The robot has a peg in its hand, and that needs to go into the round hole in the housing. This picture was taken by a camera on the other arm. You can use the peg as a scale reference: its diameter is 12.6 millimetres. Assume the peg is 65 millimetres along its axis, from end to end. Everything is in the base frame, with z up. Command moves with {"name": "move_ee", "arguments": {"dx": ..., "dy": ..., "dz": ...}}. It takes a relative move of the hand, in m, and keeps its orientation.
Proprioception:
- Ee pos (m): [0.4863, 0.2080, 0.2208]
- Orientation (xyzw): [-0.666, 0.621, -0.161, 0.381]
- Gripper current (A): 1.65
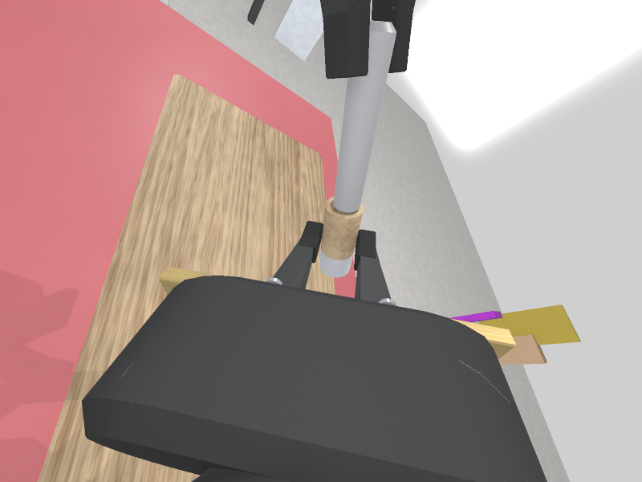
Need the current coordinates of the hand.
[0.4863, 0.2080, 0.2208]

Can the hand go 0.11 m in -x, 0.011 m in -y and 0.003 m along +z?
{"name": "move_ee", "arguments": {"dx": -0.1100, "dy": -0.0110, "dz": 0.0030}}
